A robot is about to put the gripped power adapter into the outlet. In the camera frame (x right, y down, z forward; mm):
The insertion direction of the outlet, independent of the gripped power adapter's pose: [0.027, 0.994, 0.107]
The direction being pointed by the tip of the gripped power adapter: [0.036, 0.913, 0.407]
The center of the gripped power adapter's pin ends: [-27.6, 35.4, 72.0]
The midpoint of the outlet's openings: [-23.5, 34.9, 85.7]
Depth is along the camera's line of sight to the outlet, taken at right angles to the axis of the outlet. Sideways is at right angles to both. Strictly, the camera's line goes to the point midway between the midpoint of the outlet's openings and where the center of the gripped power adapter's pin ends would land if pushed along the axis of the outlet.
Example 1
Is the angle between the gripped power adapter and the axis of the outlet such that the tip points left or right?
right
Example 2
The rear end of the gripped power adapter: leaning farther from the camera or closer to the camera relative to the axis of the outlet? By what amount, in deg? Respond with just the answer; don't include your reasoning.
closer, 16.7°
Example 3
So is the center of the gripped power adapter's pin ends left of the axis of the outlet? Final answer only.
yes
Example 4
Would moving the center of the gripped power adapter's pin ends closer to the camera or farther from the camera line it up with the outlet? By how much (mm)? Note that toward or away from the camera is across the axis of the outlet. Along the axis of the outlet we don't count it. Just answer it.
farther, 11 mm
